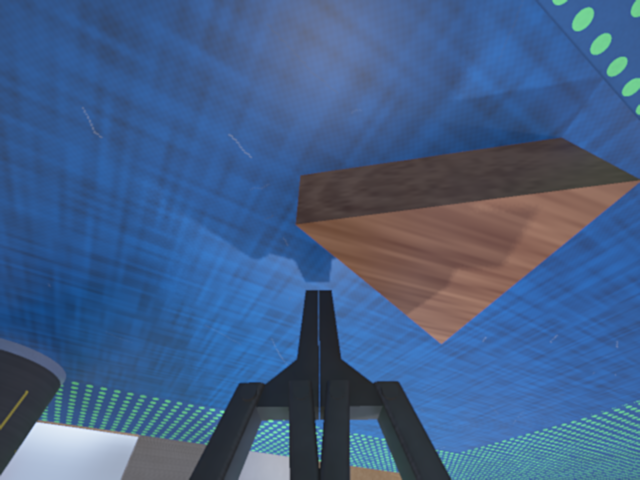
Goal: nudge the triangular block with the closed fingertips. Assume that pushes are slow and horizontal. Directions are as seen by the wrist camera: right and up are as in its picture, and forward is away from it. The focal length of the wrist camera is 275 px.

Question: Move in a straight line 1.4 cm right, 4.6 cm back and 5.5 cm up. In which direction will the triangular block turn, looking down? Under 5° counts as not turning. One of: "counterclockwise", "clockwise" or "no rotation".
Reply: clockwise
